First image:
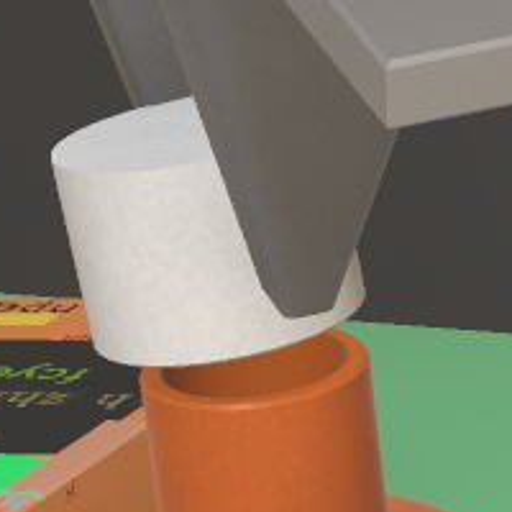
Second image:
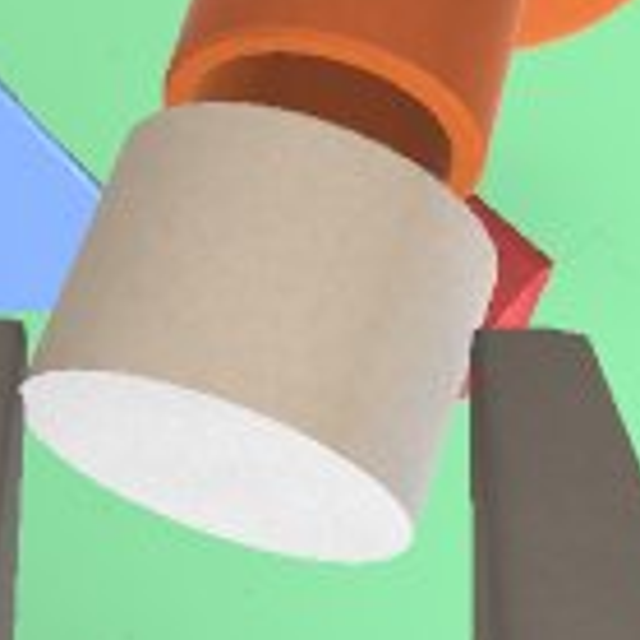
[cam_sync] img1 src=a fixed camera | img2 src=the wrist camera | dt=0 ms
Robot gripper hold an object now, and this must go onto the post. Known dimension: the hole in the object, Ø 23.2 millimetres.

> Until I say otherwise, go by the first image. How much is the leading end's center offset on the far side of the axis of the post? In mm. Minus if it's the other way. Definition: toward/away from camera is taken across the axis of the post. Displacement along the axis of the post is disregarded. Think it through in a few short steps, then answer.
The first image: leading end at (230, 320), post at (254, 362)
The second image: leading end at (308, 215), post at (320, 137)
Let g be the gap along the axis, d the offset away from the first image's camera, and s the offset to the right in the first image
s ≈ -1.7 mm
In the first image it looks 4.2 mm out along the axis: 0.94 g + 0.35 d = 4.2
In the second image it looks 0.7 mm across the axis (right is positive): -0.98 d + 0.18 s = 0.7
Solving: g = 4.9 mm, d = -1.0 mm
=> -1.0
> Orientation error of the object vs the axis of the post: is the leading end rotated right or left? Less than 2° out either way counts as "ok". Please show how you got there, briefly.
Leading end at (230, 320)
10 mm back along its center line: (209, 220)
If it were straight, that would be at (217, 221)
The difference has a component of 8.2 px left
At about 10.72 px/mm, that's 8.2 / 10.72 = 0.8 mm
Its rear end leans asin(0.8 / 10) = 5° that way, so its leading end points right
=> Right
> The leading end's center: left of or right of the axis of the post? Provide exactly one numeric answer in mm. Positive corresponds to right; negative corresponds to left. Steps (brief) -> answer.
Leading end at (230, 320), post at (254, 362)
Gap along the axis ≈ 4.9 mm
Pushed straight on, it lands at (237, 368)
Its miss has a component of 17.9 px left
Scale that way ≈ 10.51 px/mm
Offset = 17.9 / 10.51 = 1.7 mm
=> -1.7
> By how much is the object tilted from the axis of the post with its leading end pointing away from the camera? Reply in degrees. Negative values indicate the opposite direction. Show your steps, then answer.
If it were straight, the object would be seen about 70° from end-on
It's seen about 74° from end-on
Its rear end leans 74 - 70 = 4° away from the camera, so its leading end points toward the camera
=> -4
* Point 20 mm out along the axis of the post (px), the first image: (228, 164)
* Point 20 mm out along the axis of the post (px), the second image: (244, 403)
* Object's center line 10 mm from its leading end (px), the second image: (259, 347)
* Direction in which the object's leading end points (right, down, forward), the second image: [0.33, -0.87, 0.38]
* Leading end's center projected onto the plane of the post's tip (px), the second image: (325, 154)
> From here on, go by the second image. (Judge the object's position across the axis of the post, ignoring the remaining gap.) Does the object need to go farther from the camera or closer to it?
Closer to the camera, by 1.9 mm.
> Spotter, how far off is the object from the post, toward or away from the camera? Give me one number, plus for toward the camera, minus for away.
-1.9 mm
